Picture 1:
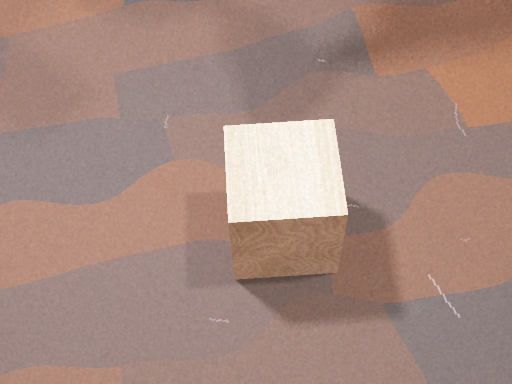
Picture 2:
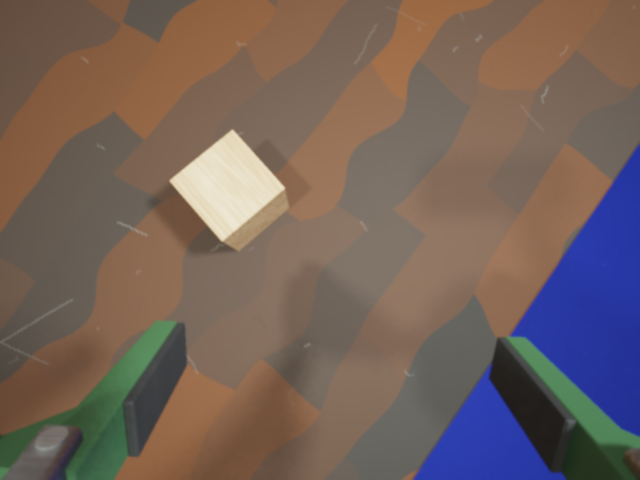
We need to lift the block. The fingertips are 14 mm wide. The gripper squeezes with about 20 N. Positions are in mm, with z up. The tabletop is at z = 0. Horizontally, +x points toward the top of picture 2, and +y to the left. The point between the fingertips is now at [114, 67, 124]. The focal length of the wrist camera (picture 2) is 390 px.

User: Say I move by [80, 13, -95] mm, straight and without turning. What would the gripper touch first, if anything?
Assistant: The block

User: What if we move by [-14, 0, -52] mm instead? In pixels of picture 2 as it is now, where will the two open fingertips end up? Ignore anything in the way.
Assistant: [224, 362] and [435, 371]

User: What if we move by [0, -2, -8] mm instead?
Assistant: [202, 340] and [488, 353]

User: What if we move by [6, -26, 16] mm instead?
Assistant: [274, 326] and [624, 342]

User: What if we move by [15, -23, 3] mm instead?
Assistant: [266, 289] and [571, 303]

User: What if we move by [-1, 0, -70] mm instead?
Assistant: [233, 327] and [421, 335]

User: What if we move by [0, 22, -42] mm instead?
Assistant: [162, 329] and [386, 340]

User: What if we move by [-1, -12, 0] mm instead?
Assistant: [227, 349] and [532, 362]

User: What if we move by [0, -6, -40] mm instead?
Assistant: [235, 330] and [460, 340]
